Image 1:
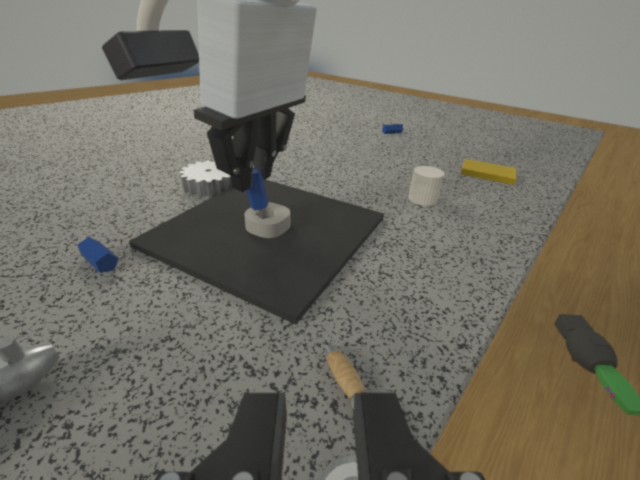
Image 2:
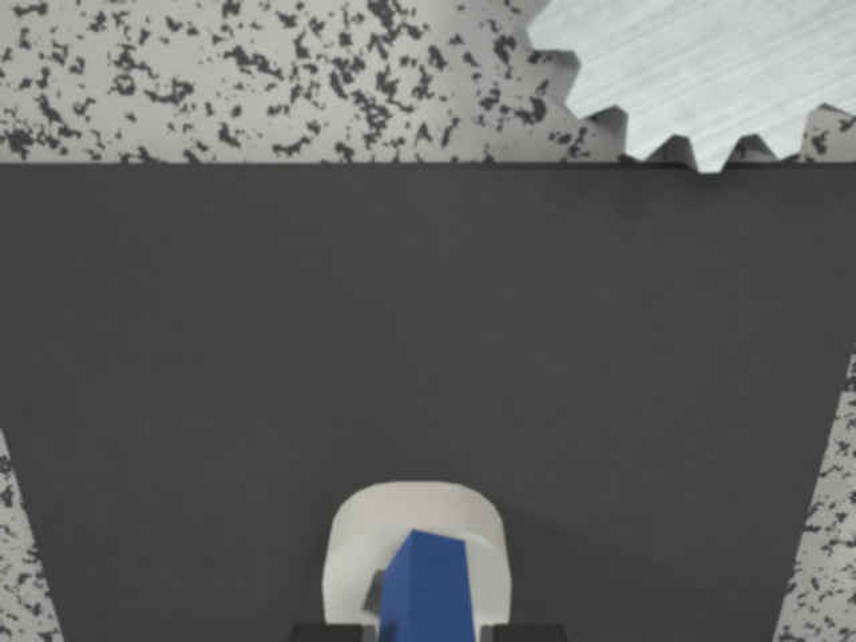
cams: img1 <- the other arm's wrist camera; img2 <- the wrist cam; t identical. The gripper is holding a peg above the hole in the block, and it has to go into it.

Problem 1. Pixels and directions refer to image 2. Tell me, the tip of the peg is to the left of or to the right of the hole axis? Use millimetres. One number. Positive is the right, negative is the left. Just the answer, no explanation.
4
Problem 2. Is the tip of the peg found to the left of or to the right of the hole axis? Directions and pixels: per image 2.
right
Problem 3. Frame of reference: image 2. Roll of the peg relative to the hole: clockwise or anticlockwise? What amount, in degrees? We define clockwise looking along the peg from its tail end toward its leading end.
13 degrees clockwise
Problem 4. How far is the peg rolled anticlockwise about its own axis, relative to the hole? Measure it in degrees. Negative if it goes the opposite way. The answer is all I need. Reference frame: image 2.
-13
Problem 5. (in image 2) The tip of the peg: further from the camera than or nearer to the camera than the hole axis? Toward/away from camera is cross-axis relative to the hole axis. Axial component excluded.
nearer
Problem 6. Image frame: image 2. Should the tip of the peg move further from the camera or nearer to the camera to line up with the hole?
further
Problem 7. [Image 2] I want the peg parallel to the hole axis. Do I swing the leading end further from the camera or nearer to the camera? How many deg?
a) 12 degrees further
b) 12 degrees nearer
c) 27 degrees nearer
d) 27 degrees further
b
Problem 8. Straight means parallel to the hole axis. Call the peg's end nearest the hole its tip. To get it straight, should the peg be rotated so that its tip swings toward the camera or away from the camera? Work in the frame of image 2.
Toward the camera
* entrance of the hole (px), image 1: (265, 213)
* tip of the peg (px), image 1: (259, 206)
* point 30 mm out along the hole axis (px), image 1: (263, 178)
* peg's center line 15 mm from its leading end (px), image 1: (255, 189)
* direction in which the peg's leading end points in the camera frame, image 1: [0.14, 0.88, 0.46]
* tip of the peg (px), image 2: (430, 567)
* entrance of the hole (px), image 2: (404, 600)
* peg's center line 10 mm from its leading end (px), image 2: (430, 603)
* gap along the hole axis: 2 mm
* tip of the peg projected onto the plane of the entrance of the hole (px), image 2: (430, 560)
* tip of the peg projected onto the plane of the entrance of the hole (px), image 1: (260, 208)
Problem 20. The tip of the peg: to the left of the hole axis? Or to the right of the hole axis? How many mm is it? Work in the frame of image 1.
4 mm left
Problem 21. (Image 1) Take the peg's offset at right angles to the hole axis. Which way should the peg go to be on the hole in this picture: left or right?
right
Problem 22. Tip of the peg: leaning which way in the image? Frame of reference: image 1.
Right
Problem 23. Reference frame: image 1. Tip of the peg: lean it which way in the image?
Left
